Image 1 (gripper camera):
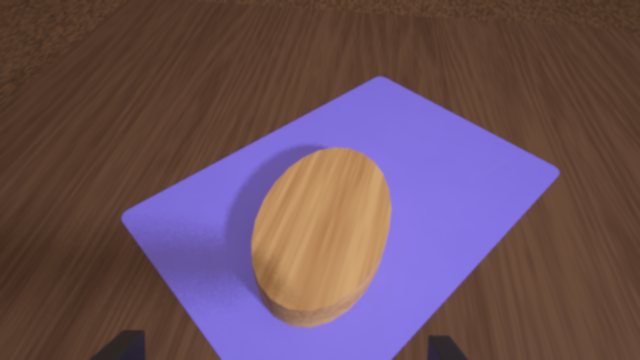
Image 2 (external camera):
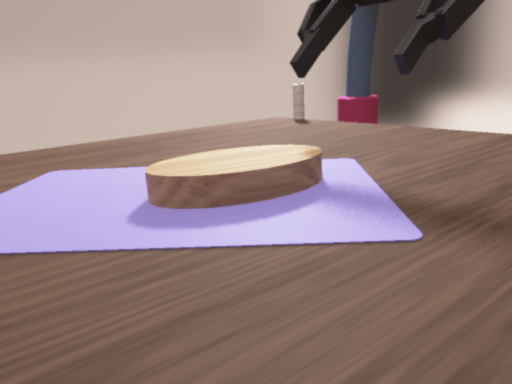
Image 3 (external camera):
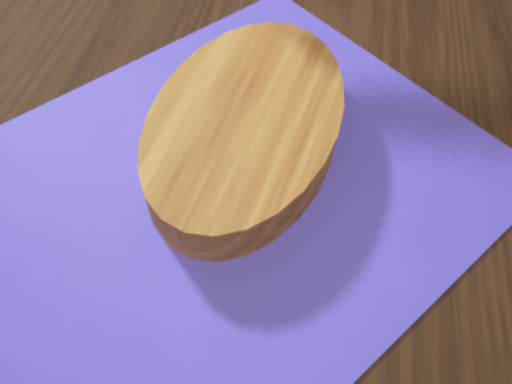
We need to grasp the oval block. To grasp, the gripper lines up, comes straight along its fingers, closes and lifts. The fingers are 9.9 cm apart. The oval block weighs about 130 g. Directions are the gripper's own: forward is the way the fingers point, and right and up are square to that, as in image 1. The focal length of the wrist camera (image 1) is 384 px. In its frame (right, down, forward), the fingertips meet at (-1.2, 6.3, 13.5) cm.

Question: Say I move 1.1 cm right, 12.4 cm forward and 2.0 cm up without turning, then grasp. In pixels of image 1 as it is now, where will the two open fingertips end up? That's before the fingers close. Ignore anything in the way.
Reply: (245, 224) and (393, 227)

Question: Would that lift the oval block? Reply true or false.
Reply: true
